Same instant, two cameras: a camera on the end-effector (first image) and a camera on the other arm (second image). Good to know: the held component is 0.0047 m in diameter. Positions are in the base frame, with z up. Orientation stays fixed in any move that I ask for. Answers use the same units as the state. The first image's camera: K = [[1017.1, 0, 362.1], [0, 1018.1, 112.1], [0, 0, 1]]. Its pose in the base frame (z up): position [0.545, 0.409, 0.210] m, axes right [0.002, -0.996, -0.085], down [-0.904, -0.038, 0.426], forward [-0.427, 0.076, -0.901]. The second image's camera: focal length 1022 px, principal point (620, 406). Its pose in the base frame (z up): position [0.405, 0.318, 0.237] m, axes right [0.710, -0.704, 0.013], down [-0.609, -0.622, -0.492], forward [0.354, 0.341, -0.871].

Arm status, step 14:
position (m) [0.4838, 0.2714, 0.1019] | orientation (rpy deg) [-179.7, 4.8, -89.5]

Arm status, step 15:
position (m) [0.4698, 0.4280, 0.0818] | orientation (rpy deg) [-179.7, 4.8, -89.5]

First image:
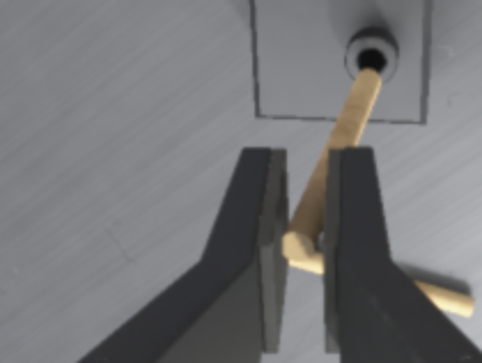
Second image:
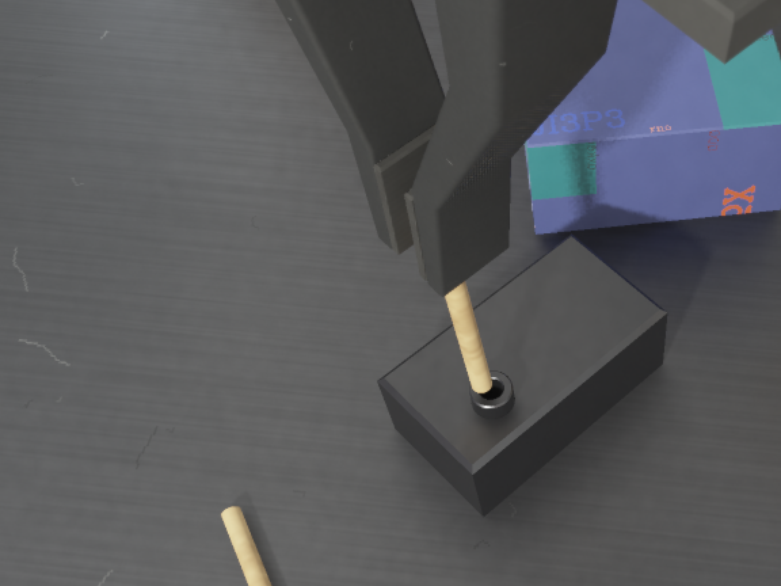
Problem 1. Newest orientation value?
[-179.7, 4.8, -89.5]
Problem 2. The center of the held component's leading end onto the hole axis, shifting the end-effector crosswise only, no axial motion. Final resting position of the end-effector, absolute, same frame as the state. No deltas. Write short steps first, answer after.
Now at [0.4698, 0.4280, 0.0818]
Move by [0.0021, -0.0001, 0.0000]
x: 0.4698 + 0.0021 = 0.4719
y: 0.4280 - 0.0001 = 0.4279
z: 0.0818 + 0.0000 = 0.0818
=> [0.4719, 0.4279, 0.0818]
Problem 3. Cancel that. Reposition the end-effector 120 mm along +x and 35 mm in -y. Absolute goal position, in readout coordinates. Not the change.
[0.5898, 0.3930, 0.0818]
